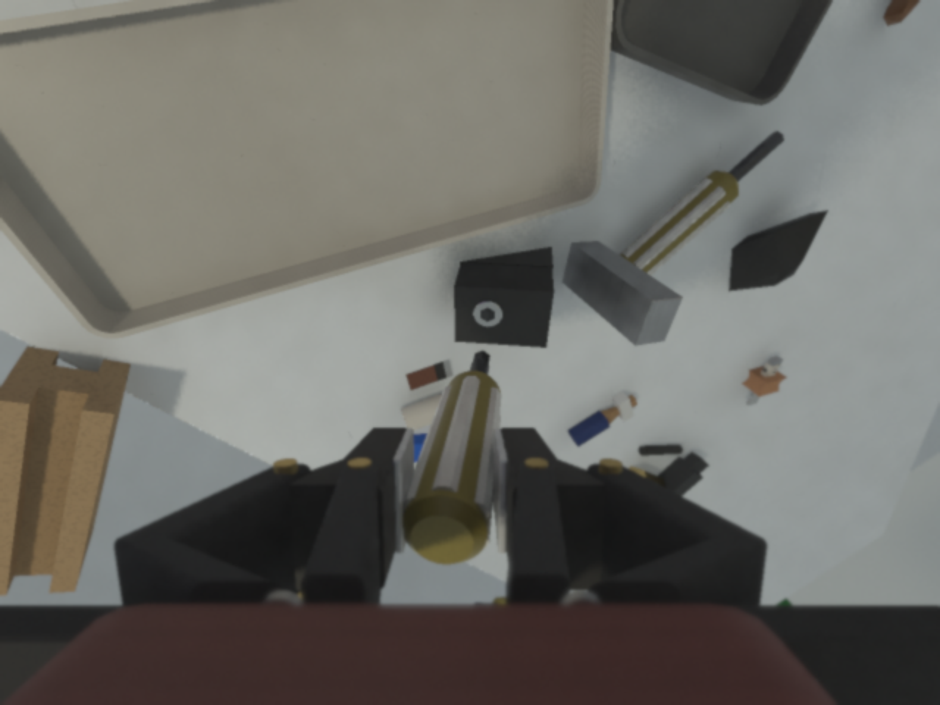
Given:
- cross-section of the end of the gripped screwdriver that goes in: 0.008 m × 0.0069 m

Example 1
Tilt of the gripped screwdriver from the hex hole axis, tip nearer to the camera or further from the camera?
Further

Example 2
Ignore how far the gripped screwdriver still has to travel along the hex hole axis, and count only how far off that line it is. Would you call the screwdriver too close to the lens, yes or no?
No

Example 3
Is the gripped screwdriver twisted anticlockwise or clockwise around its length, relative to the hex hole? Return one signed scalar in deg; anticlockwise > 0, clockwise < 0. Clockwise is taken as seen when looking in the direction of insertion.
-5
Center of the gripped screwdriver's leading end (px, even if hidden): (482, 357)
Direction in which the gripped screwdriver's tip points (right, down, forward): [0.11, -0.40, 0.91]
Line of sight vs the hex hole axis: 32°
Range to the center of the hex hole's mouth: 22.1 cm
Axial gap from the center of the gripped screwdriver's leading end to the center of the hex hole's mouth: 29.0 mm
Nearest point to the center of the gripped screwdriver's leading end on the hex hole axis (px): (482, 349)
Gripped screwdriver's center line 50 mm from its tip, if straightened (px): (469, 441)
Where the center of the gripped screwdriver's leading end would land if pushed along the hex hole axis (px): (487, 322)
